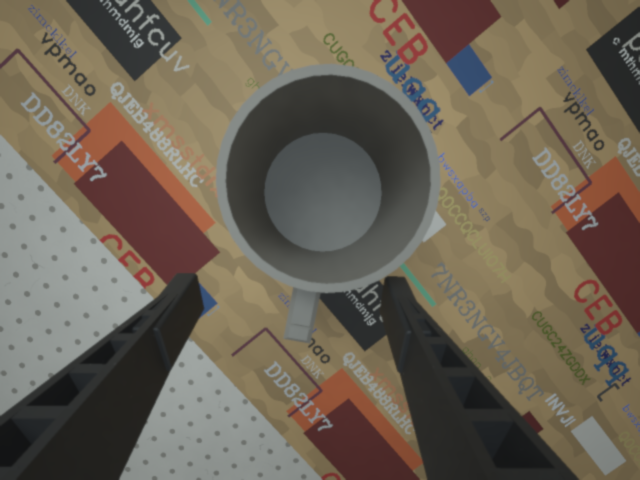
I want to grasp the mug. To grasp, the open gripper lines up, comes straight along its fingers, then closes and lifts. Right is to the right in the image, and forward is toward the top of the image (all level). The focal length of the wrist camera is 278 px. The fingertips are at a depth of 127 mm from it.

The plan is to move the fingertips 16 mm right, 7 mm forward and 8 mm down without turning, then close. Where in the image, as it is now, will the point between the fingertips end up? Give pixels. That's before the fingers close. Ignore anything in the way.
(326, 274)

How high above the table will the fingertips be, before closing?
50 mm

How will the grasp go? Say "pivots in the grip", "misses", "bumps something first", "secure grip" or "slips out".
secure grip

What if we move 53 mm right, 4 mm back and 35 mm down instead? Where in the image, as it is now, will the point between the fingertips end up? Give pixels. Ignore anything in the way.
(387, 281)

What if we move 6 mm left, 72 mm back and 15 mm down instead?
(285, 414)

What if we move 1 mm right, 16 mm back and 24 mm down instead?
(298, 308)

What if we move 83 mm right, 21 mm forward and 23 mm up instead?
(512, 255)

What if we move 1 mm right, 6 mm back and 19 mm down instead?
(296, 292)

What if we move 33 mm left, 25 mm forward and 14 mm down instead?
(226, 235)

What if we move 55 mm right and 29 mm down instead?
(393, 276)

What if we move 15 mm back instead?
(292, 325)
